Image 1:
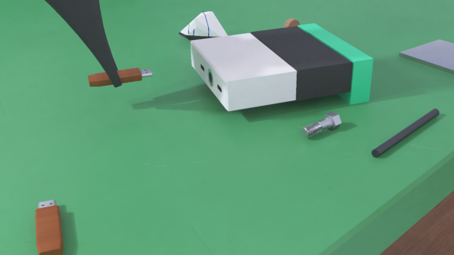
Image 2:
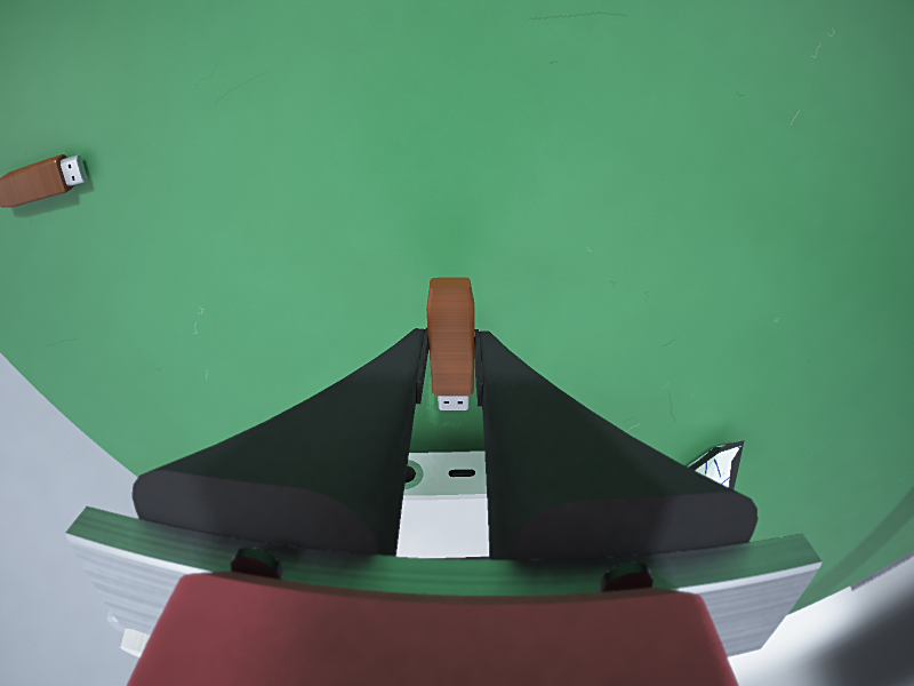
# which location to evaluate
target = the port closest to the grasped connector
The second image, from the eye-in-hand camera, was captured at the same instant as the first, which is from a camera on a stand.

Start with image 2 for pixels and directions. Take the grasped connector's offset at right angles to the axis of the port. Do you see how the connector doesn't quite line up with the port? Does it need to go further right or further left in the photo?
It needs to go further right.
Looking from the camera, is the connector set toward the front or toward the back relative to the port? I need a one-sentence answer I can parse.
It is set toward the front.
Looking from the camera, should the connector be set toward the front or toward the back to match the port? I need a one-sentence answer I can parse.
It should be set toward the back.
